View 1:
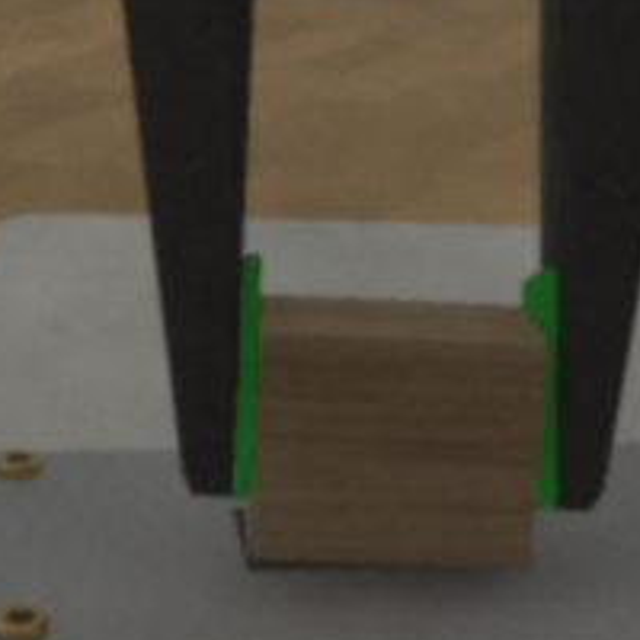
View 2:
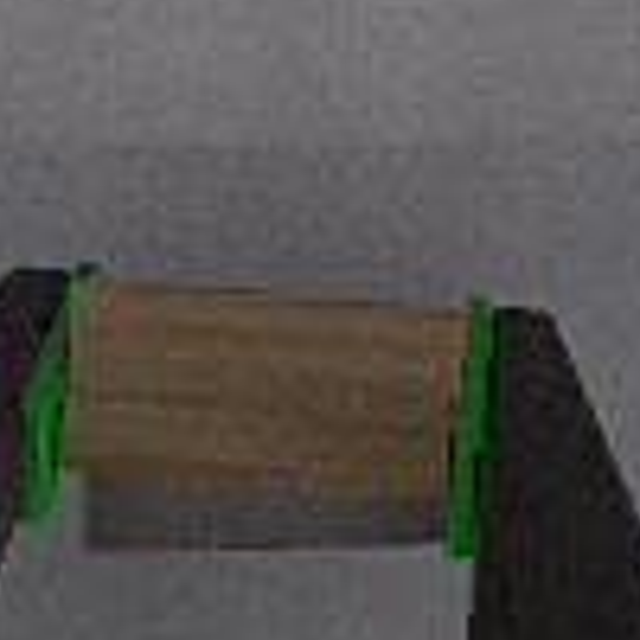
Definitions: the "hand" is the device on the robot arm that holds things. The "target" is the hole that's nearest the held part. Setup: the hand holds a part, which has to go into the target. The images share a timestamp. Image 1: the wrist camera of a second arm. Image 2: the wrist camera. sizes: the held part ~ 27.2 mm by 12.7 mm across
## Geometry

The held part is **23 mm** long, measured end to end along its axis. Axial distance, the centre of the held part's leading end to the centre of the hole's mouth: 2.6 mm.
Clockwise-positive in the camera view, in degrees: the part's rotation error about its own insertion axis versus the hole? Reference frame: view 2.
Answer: 6°

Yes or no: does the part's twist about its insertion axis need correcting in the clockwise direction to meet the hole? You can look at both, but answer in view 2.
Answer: No

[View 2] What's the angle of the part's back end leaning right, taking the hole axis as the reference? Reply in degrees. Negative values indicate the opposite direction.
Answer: -1

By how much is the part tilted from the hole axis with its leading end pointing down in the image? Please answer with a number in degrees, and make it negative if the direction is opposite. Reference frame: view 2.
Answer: -1

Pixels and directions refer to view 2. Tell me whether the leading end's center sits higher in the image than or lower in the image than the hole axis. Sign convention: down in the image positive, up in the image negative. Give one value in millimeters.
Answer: -6

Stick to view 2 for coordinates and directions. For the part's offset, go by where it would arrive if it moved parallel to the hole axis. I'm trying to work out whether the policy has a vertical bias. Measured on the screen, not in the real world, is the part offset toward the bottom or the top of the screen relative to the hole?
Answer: Top

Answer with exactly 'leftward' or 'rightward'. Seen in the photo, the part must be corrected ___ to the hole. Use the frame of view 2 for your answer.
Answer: leftward

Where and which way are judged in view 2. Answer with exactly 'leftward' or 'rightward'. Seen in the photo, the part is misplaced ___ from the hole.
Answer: rightward

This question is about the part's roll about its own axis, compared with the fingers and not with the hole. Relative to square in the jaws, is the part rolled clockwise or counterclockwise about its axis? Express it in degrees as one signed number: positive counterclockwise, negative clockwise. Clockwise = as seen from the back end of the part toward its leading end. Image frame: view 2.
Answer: 0
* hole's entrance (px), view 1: (379,535)
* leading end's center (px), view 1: (383,537)
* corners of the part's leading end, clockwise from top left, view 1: (249,508), (505,518), (524,569), (252,558)
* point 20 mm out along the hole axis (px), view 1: (390,350)
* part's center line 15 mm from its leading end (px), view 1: (393,394)
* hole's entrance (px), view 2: (270,453)
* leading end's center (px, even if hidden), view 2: (280,376)
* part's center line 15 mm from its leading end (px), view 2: (267,385)
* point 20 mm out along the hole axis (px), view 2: (257,467)
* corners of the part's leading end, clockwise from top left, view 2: (115,284), (459,312), (446,468), (100,440)
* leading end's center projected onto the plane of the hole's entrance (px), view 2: (282,375)
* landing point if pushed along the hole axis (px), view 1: (381,562)

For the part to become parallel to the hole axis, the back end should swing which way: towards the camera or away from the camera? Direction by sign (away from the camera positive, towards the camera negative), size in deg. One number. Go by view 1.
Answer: -1
